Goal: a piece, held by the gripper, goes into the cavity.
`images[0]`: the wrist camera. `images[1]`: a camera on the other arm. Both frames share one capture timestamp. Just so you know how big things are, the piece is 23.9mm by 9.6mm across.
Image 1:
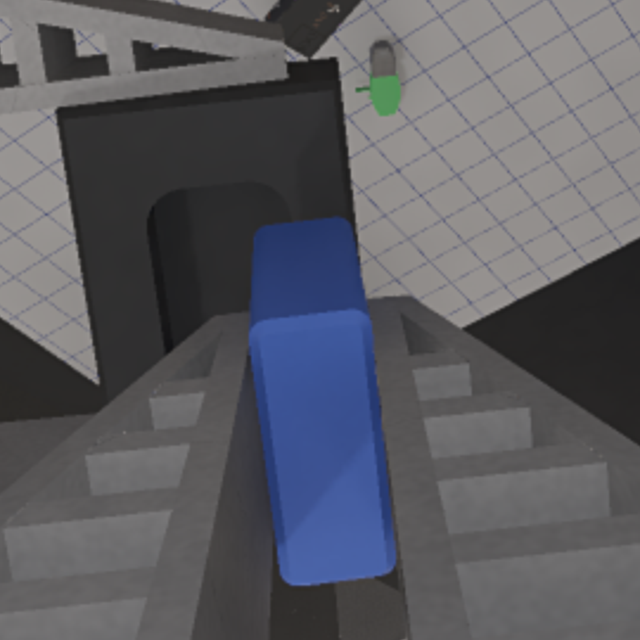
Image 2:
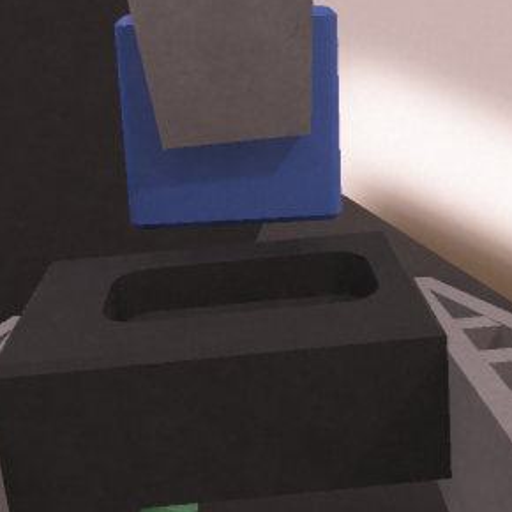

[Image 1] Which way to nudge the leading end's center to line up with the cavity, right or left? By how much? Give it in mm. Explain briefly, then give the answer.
Leading end at (314, 331), cavity at (231, 319)
Gap along the axis ≈ 5.1 mm
Pushed straight in, it lands at (314, 312)
Its miss has a component of 81.9 px right
Scale that way ≈ 9.62 px/mm
Offset = 81.9 / 9.62 = 8.5 mm
Answer: left, 8.5 mm

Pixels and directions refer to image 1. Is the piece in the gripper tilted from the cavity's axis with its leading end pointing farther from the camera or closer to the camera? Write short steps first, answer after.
If it were straight, the piece would be seen about 23° from end-on
It's seen about 25° from end-on
Its back end leans 25 - 23 = 2° farther from the camera, so its leading end points closer to the camera
Answer: closer

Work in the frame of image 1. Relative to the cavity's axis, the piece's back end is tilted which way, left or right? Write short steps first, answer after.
Leading end at (314, 331)
20 mm back along its center line: (323, 434)
If it were straight, that would be at (314, 426)
The difference has a component of 9.6 px right
At about 12.17 px/mm, that's 9.6 / 12.17 = 0.8 mm
Its back end leans asin(0.8 / 20) = 2° that way, so its leading end points left
Answer: right

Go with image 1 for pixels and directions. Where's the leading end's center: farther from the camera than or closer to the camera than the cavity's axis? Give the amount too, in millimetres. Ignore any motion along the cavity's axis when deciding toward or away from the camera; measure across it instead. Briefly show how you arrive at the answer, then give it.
Image 1: leading end at (314, 331), cavity at (231, 319)
Image 2: leading end at (236, 215), cavity at (240, 284)
Let g be the gap along the axis, d the offset away from image 1's camera, and s the offset to the right in image 1
s ≈ 8.5 mm
In image 1 it looks -0.3 mm out along the axis: 0.38 g + 0.92 d - 0.09 s = -0.3
In image 2 it looks 8.0 mm out along the axis: 0.93 g - 0.09 d + 0.37 s = 8.0
Solving: g = 5.1 mm, d = -1.6 mm
Answer: closer, 1.6 mm

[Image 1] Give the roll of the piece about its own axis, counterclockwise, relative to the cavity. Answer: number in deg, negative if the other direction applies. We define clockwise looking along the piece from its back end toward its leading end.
0

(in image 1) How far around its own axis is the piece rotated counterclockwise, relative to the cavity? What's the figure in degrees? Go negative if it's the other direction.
0
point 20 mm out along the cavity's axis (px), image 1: (214, 407)
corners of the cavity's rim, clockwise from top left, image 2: (115, 271), (362, 248), (385, 298), (96, 325)
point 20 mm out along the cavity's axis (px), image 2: (222, 102)
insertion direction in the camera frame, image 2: [0.09, 0.96, 0.26]
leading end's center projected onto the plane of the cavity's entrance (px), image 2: (240, 256)
